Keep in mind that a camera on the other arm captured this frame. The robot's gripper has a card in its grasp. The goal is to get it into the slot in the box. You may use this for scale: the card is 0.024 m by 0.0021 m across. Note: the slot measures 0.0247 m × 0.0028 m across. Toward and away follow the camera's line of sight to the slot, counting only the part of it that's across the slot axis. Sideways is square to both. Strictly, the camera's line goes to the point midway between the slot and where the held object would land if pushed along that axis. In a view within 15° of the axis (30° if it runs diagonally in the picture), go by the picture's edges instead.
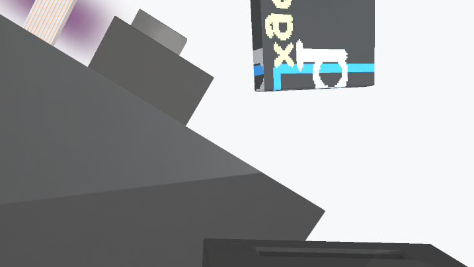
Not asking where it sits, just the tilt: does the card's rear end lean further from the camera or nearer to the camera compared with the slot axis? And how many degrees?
Further, 2 deg
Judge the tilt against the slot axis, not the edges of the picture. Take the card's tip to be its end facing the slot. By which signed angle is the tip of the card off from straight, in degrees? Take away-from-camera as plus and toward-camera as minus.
-2°
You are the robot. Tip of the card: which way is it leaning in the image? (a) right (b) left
a
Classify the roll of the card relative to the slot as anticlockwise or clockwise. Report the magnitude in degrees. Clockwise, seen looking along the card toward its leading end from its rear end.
Anticlockwise, 28 deg
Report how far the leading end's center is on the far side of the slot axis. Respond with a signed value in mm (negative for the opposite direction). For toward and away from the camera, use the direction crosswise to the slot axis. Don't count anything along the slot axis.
0.3
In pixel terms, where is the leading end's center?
(319, 88)
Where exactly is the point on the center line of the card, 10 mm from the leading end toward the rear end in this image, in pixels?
(317, 21)
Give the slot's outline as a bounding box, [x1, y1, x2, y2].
[258, 248, 410, 258]
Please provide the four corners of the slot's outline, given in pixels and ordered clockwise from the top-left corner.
(258, 248), (400, 251), (410, 258), (261, 254)
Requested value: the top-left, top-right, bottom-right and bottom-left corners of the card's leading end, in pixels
(254, 92), (264, 90), (374, 85), (363, 87)
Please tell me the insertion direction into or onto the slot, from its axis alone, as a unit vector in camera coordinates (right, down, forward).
[-0.03, 0.97, 0.25]
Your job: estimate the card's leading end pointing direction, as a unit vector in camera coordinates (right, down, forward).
[0.08, 0.98, 0.17]
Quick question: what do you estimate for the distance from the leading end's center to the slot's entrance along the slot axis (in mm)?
26.6 mm
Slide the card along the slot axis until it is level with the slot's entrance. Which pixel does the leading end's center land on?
(301, 247)
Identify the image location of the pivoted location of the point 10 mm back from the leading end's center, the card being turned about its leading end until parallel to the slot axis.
(327, 19)
